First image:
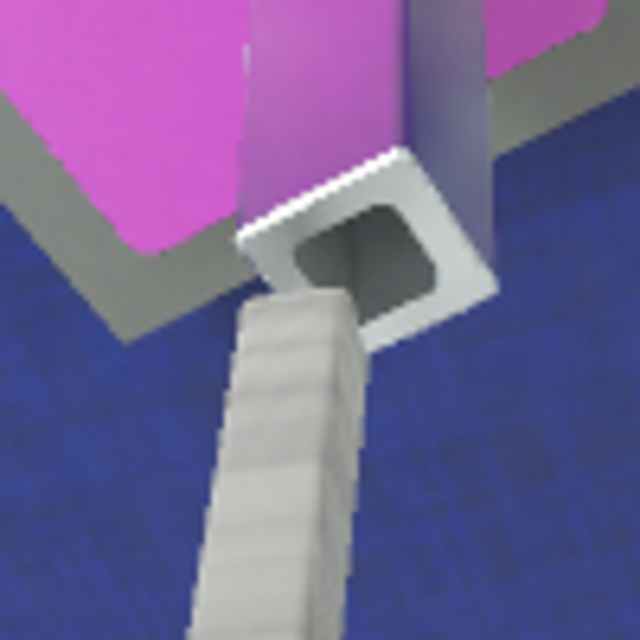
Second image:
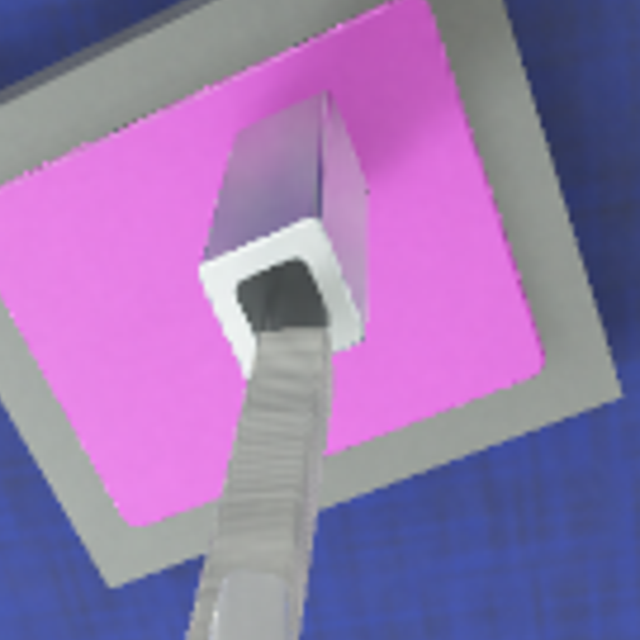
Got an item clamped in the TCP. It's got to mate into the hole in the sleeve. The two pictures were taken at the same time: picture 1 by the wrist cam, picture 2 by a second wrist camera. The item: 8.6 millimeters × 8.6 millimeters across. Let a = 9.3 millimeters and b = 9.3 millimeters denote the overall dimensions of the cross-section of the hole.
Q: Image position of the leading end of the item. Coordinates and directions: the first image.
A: (305, 338)
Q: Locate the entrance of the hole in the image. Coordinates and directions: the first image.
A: (367, 267)
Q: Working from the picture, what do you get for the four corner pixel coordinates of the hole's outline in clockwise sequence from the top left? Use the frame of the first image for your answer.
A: (284, 250), (389, 197), (449, 284), (346, 333)
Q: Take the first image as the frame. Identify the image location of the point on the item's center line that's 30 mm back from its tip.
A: (269, 617)
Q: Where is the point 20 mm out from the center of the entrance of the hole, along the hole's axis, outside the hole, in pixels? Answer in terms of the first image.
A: (365, 446)
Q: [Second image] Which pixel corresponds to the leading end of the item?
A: (296, 365)
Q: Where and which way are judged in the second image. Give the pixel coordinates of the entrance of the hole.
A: (282, 305)
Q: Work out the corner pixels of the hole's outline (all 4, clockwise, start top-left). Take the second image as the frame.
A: (229, 284), (303, 252), (334, 327), (262, 356)
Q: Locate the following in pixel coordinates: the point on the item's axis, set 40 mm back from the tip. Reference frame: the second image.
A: (261, 551)
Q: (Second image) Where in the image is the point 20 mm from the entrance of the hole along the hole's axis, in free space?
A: (273, 374)
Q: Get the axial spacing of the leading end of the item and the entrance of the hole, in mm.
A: 5.4 mm
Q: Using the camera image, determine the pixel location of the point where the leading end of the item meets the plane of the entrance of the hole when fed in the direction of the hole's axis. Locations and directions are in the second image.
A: (298, 347)
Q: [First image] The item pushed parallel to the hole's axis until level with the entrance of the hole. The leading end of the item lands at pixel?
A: (307, 292)
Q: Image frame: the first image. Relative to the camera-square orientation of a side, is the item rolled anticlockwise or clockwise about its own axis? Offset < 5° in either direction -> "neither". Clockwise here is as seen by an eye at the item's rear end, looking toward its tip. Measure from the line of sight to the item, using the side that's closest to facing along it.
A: anticlockwise
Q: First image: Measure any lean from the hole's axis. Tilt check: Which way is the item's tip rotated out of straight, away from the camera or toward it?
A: The tip is rotated 2.0° away from the camera.
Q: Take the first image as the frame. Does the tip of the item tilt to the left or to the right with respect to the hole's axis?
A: right
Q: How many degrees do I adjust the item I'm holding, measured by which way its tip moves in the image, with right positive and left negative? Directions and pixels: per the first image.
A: -3.5°
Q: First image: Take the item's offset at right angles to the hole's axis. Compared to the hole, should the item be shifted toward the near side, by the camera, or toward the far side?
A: Toward the near side, 2.5 mm.
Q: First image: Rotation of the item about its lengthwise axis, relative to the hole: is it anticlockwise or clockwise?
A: clockwise
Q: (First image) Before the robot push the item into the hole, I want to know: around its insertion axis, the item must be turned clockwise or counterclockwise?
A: Counterclockwise
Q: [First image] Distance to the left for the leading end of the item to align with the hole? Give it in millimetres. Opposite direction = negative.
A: -4.6
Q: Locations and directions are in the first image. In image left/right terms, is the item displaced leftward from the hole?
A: Yes
